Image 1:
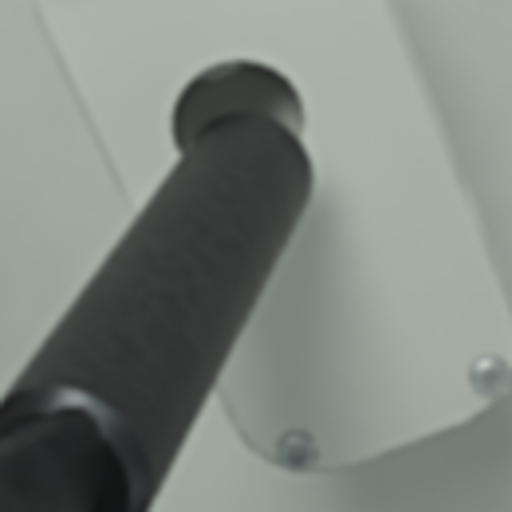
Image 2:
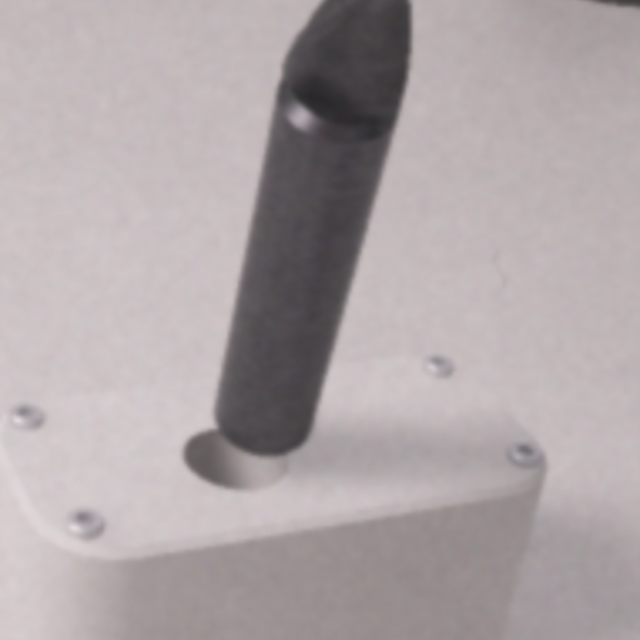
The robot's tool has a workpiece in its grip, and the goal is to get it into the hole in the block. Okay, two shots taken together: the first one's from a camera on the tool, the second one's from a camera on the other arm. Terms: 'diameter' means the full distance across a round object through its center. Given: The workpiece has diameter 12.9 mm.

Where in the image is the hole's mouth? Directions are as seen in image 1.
[237, 122]
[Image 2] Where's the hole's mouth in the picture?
[235, 458]
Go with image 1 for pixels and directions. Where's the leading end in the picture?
[252, 167]
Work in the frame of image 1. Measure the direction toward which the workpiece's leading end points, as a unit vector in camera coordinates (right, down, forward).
[0.35, -0.30, 0.89]
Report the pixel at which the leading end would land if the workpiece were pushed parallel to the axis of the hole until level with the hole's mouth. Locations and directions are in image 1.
[245, 146]
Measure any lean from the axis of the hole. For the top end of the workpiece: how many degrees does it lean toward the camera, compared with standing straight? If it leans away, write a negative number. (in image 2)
+21°
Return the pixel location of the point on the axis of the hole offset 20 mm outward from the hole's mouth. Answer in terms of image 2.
[258, 323]
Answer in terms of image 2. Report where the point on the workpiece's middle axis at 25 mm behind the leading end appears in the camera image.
[292, 293]
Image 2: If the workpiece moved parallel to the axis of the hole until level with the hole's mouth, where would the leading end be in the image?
[255, 456]
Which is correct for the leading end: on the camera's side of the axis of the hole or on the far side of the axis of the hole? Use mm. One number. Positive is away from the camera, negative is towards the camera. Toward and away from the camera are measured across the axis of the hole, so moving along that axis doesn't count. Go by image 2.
1.2
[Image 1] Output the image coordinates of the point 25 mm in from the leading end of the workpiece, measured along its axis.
[185, 275]
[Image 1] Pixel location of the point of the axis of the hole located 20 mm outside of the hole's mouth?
[264, 204]
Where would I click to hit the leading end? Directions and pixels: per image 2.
[262, 420]
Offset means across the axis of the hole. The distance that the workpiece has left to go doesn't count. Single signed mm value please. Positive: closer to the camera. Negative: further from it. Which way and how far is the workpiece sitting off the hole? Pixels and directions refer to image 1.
-2.8
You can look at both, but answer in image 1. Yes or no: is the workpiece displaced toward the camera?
No
